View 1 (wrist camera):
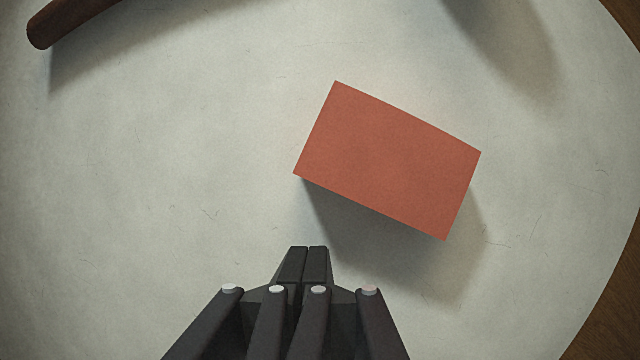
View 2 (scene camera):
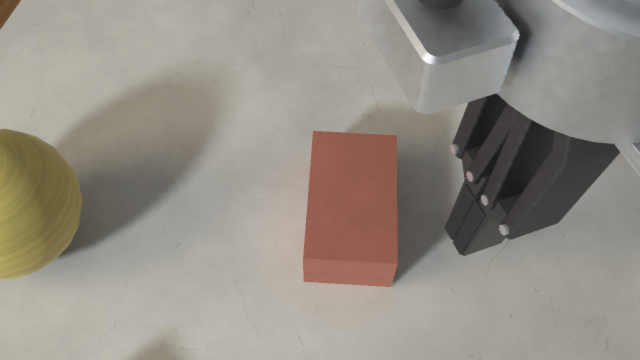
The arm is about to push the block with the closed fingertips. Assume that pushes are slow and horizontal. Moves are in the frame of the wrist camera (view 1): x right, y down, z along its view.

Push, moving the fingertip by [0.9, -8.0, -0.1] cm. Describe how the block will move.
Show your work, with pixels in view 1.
The push goes from [309, 270] to [329, 96].
In view 1, it goes mostly up.
The center of mass is at [387, 162].
The push's line passes left of the center of mass.
Pushing up, left of the center of mass, turns it clockwise.
Answer: It slides, and turns clockwise by about 50° (seen from above).
